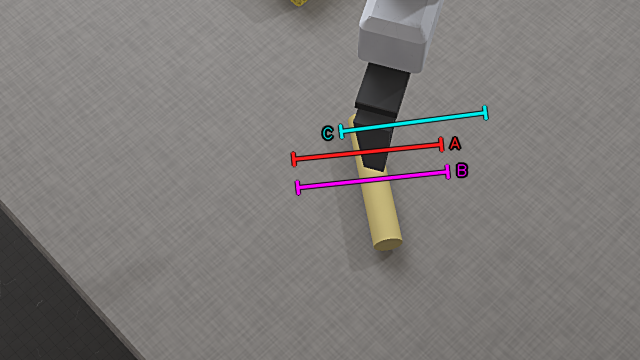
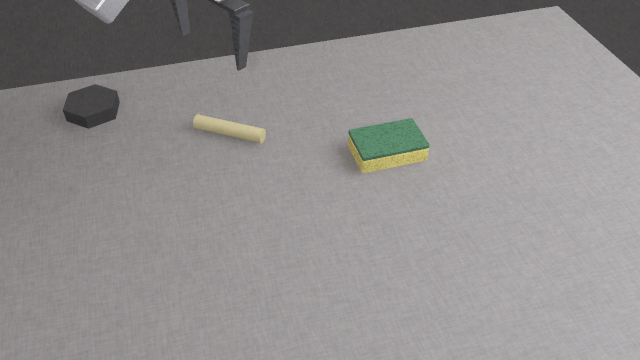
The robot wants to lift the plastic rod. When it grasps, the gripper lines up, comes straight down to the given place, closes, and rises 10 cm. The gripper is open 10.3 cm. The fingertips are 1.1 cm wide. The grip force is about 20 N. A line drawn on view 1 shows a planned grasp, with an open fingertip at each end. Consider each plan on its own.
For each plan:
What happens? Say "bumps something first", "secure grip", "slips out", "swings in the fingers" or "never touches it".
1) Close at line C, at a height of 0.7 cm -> secure grip
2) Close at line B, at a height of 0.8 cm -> secure grip
